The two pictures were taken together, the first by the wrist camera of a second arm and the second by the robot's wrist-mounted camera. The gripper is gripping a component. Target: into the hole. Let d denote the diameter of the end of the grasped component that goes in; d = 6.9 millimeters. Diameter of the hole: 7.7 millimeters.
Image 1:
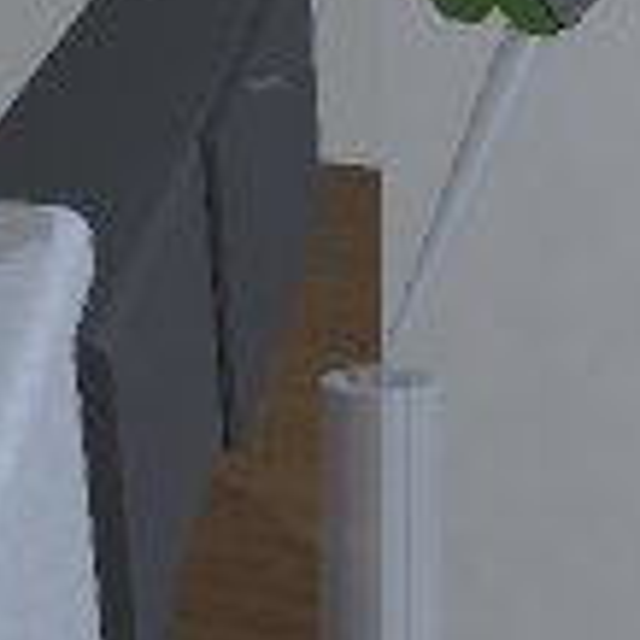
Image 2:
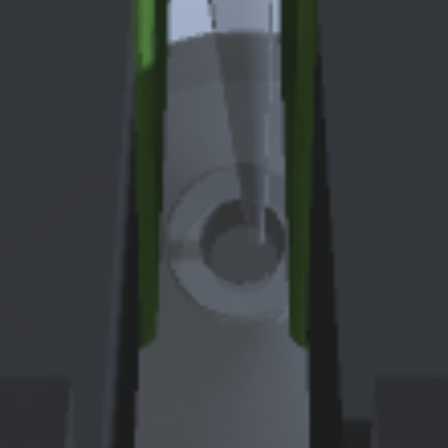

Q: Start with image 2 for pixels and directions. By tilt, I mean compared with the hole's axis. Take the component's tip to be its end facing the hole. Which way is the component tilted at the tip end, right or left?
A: Right

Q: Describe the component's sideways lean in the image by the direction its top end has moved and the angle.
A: Left, 2°

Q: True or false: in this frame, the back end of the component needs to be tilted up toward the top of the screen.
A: False

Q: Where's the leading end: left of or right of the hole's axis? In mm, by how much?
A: 1.2 mm right
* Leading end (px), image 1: (384, 367)
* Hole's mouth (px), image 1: (377, 378)
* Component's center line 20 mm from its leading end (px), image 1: (449, 215)
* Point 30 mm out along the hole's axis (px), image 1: (377, 133)
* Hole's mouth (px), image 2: (242, 241)
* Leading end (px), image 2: (256, 239)
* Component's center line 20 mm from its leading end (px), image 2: (248, 107)
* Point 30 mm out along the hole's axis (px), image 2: (241, 225)
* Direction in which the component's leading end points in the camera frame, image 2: [0.10, 0.69, 0.72]
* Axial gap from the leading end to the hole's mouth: 1.6 mm
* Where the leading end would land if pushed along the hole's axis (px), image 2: (256, 240)
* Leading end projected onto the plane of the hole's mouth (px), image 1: (384, 380)

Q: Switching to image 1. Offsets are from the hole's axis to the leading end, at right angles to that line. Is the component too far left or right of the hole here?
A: right
